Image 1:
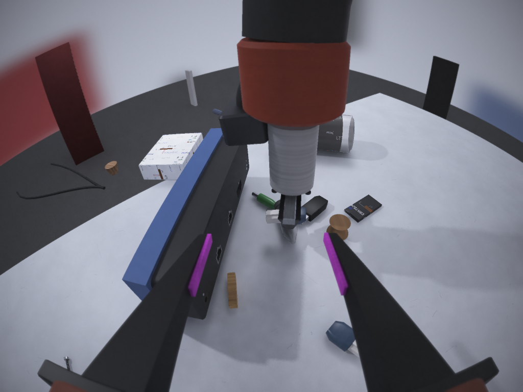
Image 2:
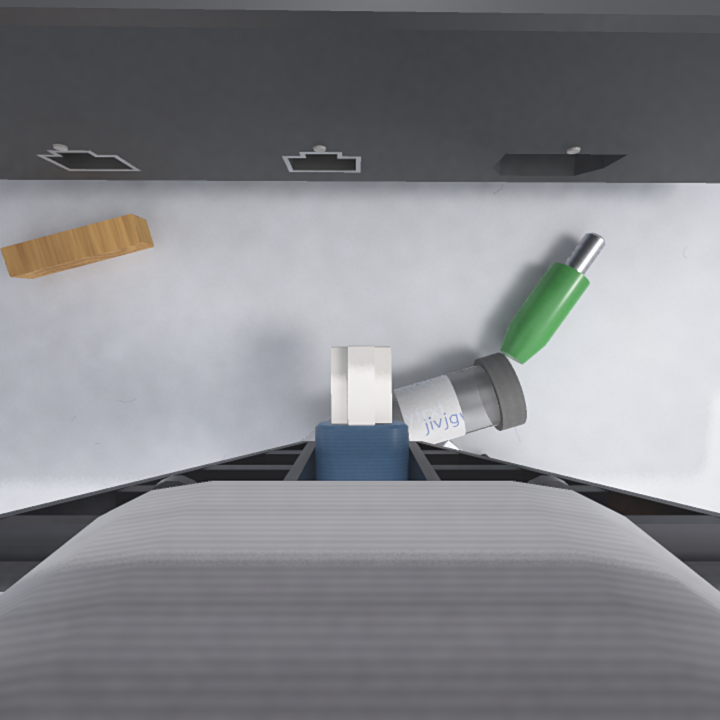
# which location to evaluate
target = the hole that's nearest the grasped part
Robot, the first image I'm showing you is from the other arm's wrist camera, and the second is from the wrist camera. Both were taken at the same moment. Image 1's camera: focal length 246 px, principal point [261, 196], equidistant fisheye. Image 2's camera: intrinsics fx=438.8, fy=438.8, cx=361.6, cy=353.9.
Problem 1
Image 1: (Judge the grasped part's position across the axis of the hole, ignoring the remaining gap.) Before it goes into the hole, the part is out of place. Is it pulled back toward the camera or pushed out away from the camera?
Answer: Pushed out

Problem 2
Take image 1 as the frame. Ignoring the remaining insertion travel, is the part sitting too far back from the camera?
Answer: Yes.

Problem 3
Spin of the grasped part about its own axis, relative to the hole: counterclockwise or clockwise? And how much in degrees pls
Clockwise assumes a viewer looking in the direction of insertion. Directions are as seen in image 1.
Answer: counterclockwise, 1°

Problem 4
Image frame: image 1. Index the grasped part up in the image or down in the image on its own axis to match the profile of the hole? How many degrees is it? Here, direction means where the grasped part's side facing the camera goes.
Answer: up, 1°

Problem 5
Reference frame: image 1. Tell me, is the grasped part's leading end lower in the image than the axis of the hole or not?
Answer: no

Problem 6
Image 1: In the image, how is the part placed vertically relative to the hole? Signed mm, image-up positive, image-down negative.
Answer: +4 mm

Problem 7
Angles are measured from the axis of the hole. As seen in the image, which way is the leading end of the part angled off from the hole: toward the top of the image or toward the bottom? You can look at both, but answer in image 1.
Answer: bottom

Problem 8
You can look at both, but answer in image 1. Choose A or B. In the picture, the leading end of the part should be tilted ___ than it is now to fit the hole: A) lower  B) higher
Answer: B

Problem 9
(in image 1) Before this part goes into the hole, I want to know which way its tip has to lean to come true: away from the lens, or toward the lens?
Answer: Toward the lens
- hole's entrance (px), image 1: [230, 218]
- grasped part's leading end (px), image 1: [267, 216]
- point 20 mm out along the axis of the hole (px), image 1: [250, 219]
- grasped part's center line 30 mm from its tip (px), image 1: [298, 215]
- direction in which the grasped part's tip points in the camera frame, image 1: [-0.97, 0.07, 0.24]
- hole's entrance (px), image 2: [323, 164]
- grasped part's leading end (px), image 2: [361, 347]
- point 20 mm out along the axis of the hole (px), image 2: [324, 272]
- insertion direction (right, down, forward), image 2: [0.00, -0.99, -0.11]
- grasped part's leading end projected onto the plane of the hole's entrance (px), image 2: [361, 168]
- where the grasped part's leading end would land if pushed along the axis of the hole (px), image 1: [232, 214]
